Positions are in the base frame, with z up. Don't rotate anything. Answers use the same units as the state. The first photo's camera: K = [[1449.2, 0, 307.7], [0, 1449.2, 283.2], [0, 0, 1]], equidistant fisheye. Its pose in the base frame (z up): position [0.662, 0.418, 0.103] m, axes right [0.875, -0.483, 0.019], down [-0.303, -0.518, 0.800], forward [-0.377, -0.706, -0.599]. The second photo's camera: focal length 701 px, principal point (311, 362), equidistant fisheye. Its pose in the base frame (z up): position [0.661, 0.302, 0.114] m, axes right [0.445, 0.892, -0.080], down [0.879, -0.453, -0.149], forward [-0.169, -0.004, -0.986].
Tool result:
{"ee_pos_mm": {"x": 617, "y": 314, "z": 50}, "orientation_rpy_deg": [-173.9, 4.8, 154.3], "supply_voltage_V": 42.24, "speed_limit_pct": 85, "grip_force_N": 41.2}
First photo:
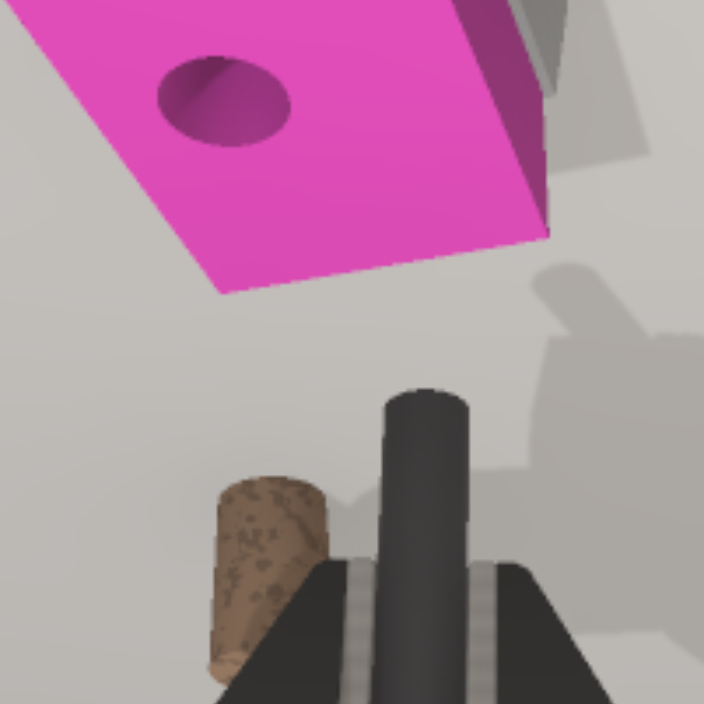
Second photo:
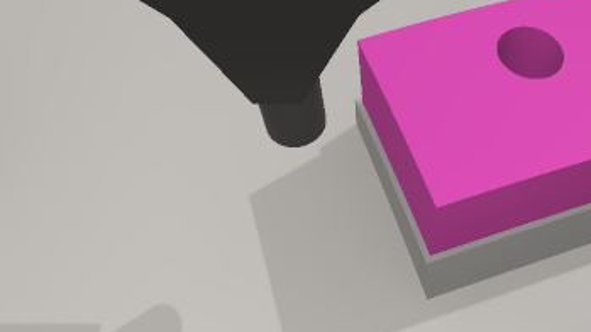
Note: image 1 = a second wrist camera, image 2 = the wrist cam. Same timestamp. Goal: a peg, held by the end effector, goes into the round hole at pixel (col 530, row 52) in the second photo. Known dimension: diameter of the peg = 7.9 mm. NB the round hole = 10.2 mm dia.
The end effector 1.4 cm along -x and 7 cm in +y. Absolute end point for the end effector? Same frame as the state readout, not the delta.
{"x": 603, "y": 384, "z": 50}
